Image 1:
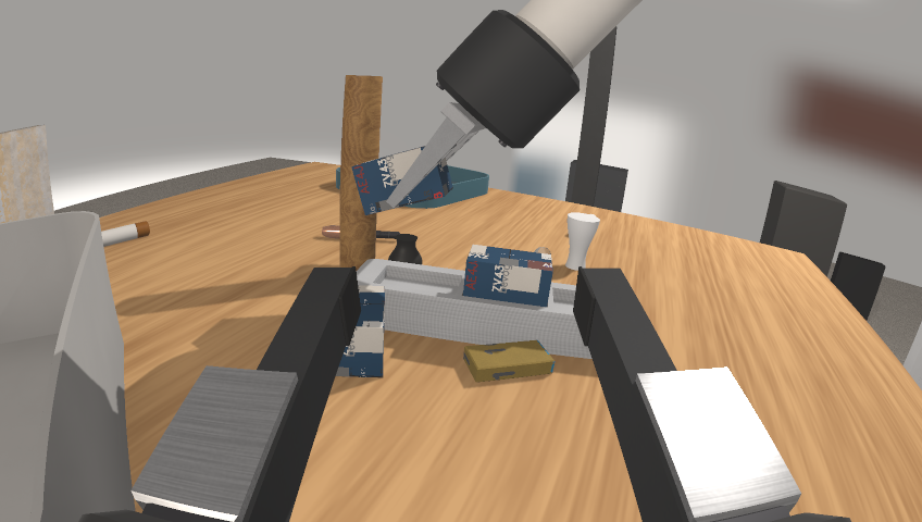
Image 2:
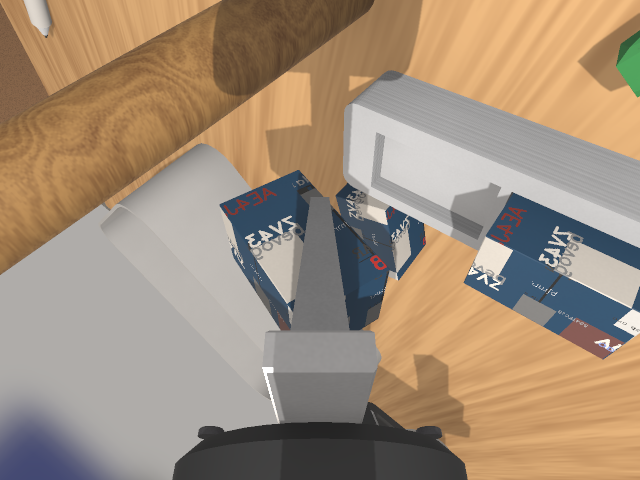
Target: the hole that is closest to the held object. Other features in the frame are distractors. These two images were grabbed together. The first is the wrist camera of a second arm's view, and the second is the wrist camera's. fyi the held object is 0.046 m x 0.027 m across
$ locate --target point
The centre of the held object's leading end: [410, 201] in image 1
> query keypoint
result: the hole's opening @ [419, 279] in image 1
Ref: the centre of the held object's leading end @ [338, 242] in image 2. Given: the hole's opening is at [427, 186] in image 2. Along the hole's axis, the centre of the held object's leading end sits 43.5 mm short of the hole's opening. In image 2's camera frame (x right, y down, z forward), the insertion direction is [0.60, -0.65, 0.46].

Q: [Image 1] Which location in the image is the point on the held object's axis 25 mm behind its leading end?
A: [398, 158]
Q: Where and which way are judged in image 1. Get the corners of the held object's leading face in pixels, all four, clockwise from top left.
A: [365, 215], [380, 206], [453, 188], [445, 196]
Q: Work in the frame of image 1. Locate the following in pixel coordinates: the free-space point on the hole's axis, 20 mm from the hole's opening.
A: [420, 246]
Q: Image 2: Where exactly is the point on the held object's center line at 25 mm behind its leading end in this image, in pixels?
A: [269, 279]
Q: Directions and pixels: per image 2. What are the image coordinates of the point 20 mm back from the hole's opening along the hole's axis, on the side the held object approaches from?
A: [399, 221]
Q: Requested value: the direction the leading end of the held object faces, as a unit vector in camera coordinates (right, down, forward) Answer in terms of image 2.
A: [0.84, -0.43, 0.34]
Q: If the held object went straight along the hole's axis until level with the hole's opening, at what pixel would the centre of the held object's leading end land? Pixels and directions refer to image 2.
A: [408, 164]
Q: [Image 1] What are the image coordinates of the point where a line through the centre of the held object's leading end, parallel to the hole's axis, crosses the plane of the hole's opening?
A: [406, 273]
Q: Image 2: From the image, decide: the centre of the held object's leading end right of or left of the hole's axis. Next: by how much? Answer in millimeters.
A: left, 10.5 mm
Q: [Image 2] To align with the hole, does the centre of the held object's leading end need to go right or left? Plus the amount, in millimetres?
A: right, 10.5 mm
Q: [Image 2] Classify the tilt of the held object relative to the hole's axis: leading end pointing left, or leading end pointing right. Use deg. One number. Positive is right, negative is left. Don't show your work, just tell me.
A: 19
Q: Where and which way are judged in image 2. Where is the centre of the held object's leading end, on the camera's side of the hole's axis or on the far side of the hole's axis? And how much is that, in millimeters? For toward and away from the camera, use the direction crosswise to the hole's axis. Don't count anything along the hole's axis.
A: camera's side, 2.6 mm
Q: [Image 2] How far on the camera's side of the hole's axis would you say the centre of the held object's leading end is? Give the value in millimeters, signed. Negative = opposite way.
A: 2.6
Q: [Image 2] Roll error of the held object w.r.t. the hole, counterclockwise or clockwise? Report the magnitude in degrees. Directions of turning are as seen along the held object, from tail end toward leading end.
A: 0 degrees
